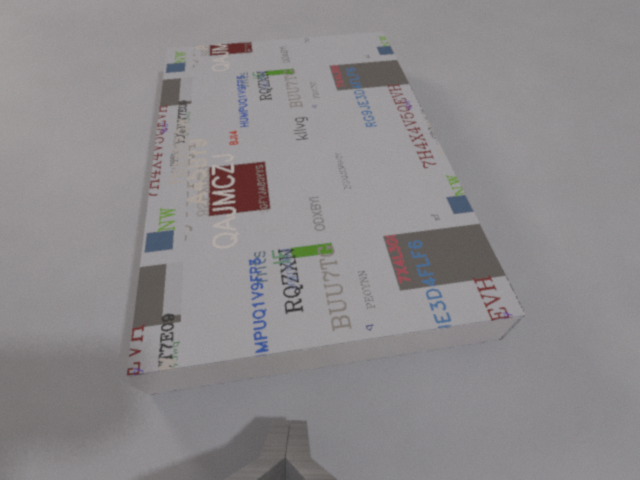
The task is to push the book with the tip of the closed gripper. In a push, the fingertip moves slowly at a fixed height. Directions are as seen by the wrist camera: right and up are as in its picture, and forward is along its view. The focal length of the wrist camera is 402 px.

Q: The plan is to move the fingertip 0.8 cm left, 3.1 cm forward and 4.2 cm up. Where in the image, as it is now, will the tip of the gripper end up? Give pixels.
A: (276, 305)

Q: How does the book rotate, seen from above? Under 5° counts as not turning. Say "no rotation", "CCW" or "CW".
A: no rotation
